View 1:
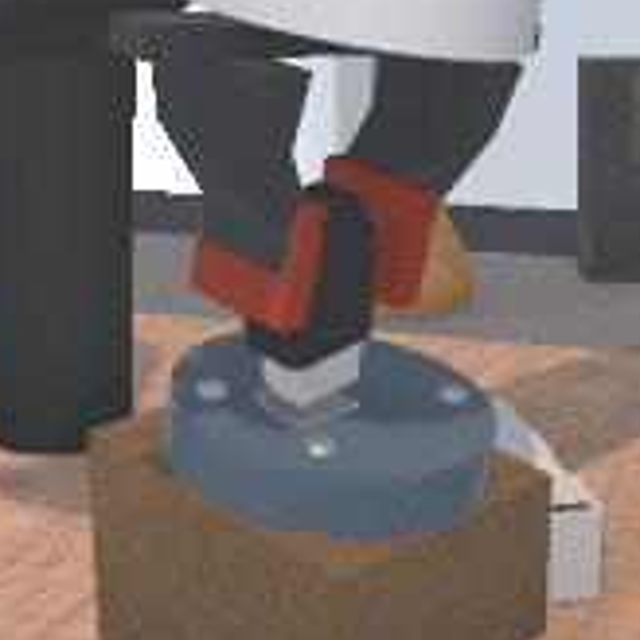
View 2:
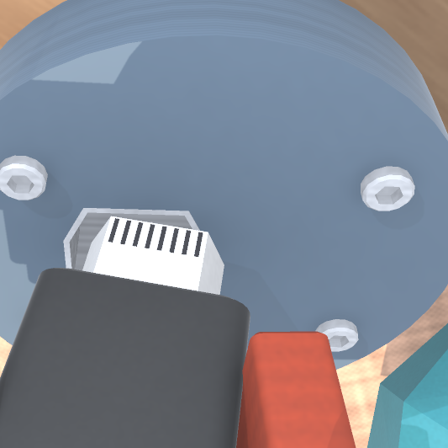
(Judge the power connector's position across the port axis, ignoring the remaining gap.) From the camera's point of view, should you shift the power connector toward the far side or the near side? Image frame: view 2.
The far side

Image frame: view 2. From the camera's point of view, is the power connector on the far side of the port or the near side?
The near side

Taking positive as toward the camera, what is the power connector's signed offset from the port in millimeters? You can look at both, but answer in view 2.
+2 mm

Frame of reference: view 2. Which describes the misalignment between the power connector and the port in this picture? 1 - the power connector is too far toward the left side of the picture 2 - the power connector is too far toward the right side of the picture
2

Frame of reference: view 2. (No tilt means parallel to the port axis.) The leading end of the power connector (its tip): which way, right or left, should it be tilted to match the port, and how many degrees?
Left, 9°

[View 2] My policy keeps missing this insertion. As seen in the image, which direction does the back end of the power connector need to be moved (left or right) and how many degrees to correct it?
Right, 9 degrees
